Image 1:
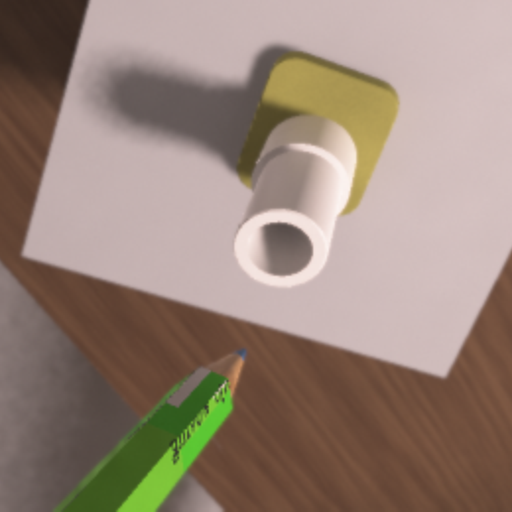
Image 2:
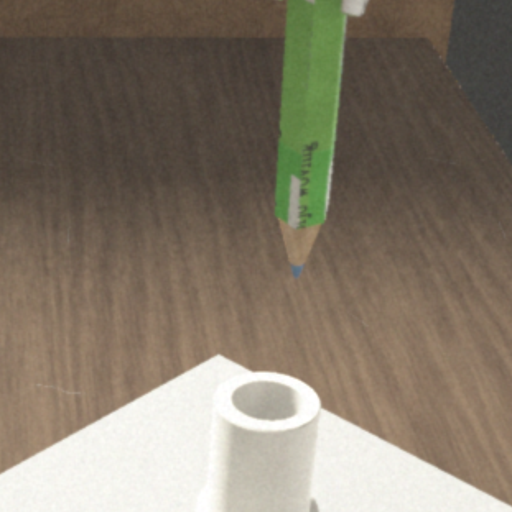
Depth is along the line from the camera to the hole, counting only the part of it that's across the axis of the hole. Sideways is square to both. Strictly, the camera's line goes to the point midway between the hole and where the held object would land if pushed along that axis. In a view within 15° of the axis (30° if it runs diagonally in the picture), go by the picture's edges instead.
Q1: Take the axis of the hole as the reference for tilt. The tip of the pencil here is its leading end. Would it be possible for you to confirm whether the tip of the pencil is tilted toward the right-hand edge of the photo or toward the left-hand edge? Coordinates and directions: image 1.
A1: It is tilted toward the right-hand edge.
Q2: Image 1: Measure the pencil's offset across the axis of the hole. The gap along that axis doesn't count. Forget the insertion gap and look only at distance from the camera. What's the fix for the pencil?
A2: Move it toward the camera.
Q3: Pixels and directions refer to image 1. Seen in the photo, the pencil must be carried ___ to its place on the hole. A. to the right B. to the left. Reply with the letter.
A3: A
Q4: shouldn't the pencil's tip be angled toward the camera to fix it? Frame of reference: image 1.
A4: yes
